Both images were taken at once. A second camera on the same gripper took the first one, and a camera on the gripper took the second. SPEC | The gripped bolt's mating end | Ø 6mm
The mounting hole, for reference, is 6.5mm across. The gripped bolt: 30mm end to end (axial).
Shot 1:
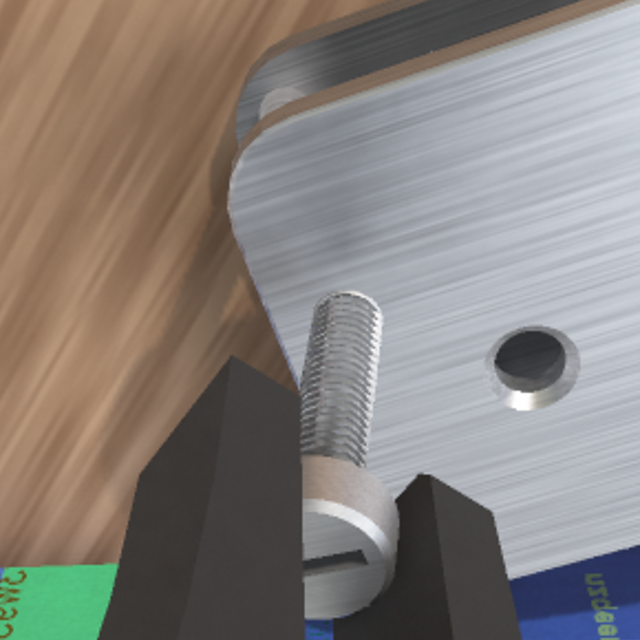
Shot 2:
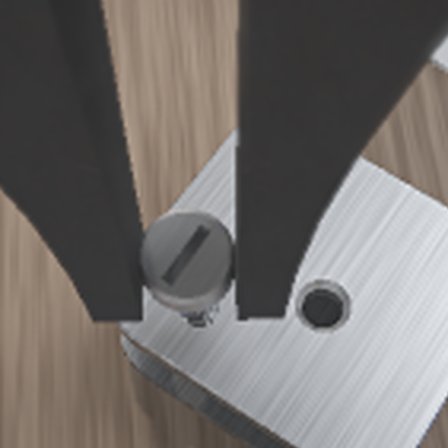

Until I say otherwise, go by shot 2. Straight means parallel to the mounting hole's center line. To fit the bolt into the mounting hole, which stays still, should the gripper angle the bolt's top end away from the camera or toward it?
Angle the top end 9 degrees away from the camera.
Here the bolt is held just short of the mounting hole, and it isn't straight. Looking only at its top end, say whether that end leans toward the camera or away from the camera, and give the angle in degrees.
Toward the camera, 9°
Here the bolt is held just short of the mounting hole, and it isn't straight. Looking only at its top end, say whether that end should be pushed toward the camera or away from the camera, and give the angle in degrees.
Away from the camera, 9°
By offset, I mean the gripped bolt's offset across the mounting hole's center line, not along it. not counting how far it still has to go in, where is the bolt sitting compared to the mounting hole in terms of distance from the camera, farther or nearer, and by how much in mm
nearer, 5 mm
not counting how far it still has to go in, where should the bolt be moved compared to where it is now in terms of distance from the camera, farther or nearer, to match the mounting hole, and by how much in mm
farther, 5 mm
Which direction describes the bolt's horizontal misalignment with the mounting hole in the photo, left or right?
Left
